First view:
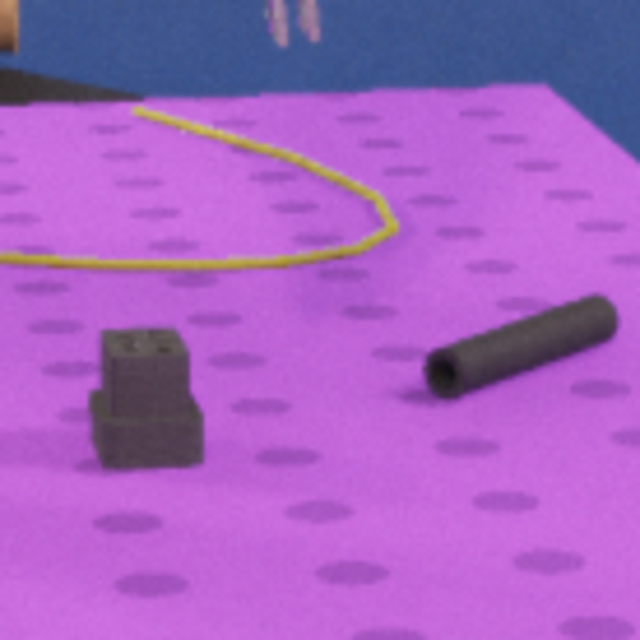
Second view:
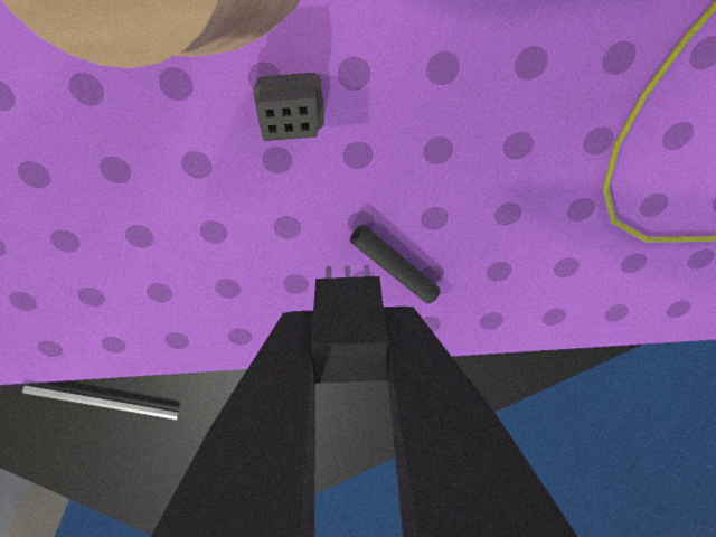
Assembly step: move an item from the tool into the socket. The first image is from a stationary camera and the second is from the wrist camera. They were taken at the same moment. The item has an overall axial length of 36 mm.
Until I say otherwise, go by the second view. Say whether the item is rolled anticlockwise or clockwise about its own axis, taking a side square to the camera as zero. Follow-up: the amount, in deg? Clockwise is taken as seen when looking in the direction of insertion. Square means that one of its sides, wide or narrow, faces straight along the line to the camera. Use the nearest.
1° anticlockwise
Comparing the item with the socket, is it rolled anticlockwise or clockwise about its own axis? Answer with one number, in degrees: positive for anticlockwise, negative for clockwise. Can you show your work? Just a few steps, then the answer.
Across its leading end, its midline runs from [326, 276] to [369, 275]
Matched to the socket, that would run from [326, 277] to [369, 274]
So it's rolled about 2° clockwise
Answer: -2
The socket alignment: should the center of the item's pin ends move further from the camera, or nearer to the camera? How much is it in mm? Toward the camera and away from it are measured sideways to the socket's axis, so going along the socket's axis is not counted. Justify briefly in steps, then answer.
The second view: leading end at [348, 276], socket at [287, 120]
The first view: leading end at [294, 36], socket at [144, 341]
Let g be the gap along the axis, d the offset away from the second view's camera, and s the offset to the right in the second view
s ≈ 18.9 mm
In the second view it looks 37.5 mm out along the axis: 0.39 g + 0.91 d - 0.13 s = 37.5
In the first view it looks 48.0 mm out along the axis: 0.97 g + 0.26 s = 48.0
Solving: g = 44.4 mm, d = 24.9 mm
Answer: 24.9 mm nearer
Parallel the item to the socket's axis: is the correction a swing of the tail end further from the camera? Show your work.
Leading end at [348, 276]
30 mm back along its center line: [349, 346]
If it were straight, that would be at [351, 357]
The difference has a component of 10.6 px nearer to the camera
At about 3.07 px/mm, that's 10.6 / 3.07 = 3.5 mm
Its tail end leans asin(3.5 / 30) = 7° that way, so its leading end points further from the camera
Answer: Yes
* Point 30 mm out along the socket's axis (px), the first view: [140, 155]
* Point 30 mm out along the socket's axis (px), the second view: [281, 165]
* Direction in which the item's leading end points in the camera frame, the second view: [-0.03, -0.52, 0.86]
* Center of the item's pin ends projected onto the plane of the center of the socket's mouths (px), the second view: [344, 193]
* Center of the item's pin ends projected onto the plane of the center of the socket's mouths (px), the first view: [295, 308]
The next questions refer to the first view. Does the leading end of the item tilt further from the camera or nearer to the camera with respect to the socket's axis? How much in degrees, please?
1° further
